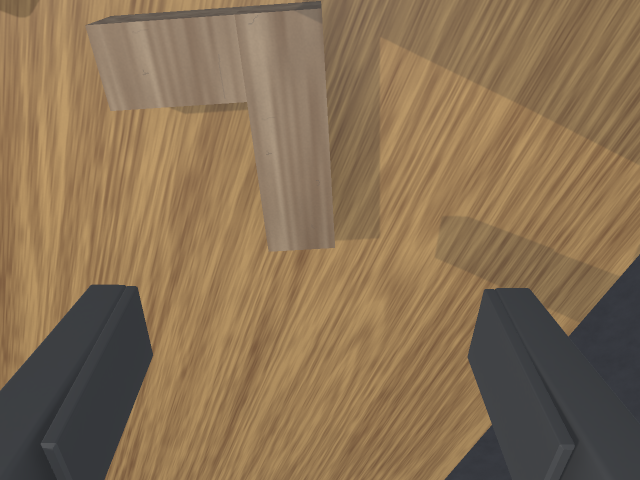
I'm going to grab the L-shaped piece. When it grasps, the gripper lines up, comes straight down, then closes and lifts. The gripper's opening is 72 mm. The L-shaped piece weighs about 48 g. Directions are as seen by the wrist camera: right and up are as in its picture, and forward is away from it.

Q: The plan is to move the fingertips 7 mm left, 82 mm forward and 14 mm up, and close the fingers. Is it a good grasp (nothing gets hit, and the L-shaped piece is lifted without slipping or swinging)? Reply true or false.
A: false

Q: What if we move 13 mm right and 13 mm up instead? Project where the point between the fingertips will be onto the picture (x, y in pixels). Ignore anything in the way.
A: (371, 264)

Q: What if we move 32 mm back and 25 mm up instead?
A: (307, 194)

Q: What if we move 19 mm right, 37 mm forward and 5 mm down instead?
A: (378, 319)

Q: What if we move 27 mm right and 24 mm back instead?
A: (469, 347)

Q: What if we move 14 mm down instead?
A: (313, 385)

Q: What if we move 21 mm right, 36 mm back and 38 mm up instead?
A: (454, 105)

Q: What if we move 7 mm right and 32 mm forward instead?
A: (337, 303)
